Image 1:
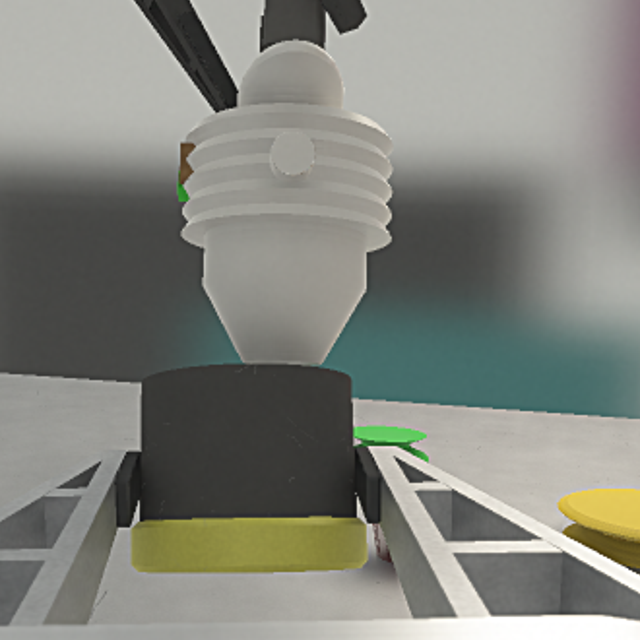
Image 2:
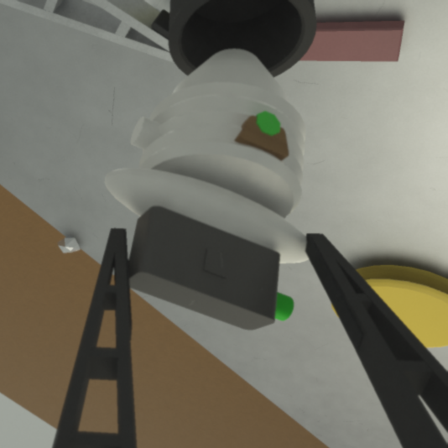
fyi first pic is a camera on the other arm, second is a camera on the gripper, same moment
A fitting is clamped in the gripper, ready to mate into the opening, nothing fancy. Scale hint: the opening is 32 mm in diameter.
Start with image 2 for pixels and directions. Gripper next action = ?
Swing the fitting's rear end 7 deg to the right, pivoting on its tip. Shift the fitting 2.0 mm to the right and 6.9 mm toward the viewer. Then guide it straight in.
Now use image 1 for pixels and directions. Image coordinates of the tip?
(281, 363)
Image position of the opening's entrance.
(246, 382)
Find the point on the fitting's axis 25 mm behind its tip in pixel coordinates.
(285, 234)
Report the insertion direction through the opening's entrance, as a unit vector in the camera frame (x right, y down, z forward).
[0.02, 0.98, -0.22]
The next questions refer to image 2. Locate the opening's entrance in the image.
(239, 39)
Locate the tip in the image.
(233, 68)
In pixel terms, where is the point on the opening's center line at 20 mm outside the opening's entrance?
(241, 94)
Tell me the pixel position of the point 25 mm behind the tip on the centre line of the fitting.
(222, 137)
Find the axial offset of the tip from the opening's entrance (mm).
4.1
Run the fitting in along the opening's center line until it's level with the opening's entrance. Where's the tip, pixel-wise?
(232, 57)
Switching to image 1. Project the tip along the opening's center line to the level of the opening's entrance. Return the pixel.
(282, 384)
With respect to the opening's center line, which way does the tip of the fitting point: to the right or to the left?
Left
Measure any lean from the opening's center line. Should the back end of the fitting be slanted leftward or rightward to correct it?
It should be slanted leftward.
